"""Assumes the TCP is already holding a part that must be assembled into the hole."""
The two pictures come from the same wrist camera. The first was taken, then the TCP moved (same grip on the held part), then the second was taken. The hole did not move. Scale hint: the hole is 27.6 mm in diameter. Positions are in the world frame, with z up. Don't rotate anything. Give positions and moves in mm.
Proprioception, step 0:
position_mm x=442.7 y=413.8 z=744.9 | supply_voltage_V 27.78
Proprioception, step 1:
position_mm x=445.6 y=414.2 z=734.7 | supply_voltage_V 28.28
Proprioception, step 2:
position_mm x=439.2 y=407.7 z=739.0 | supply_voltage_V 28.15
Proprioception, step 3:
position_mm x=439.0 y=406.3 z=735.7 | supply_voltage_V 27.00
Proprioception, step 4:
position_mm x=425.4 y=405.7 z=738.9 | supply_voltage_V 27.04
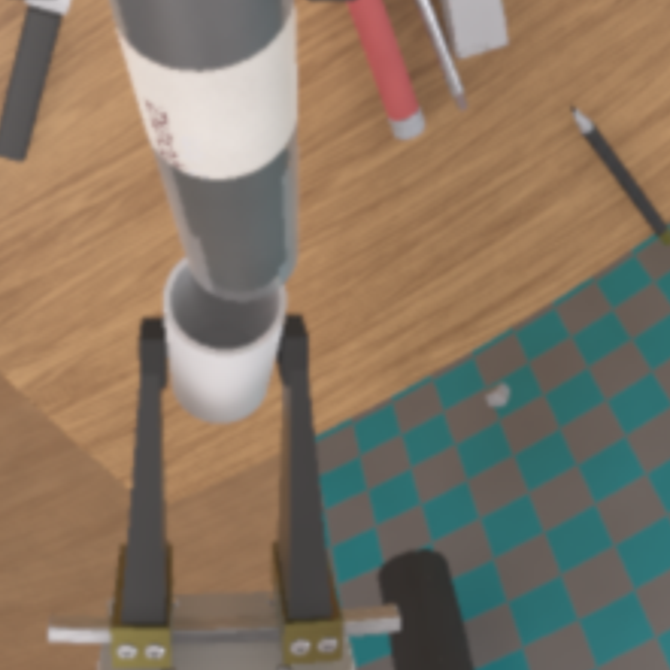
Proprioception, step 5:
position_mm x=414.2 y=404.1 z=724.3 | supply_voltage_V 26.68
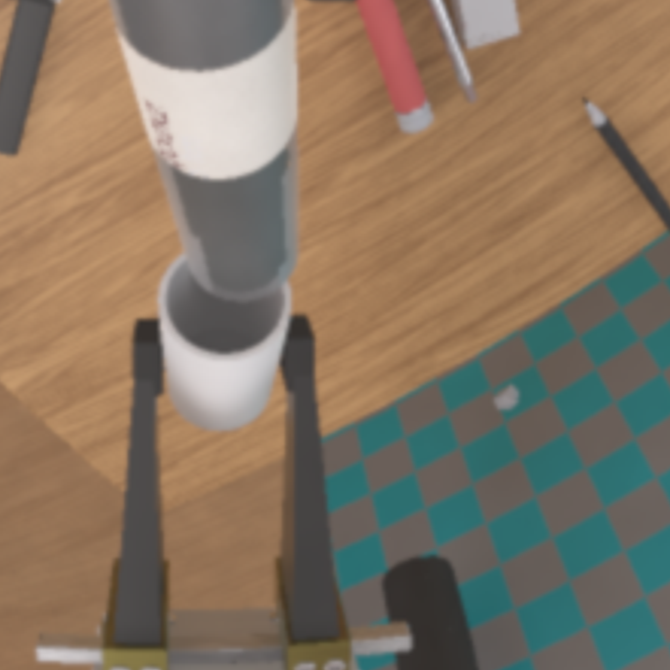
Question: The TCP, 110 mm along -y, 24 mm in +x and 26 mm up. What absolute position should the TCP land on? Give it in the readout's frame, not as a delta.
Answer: x=438.2 y=294.1 z=750.3
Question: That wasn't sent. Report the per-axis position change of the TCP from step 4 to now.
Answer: x=-11.2 y=-1.6 z=-14.6
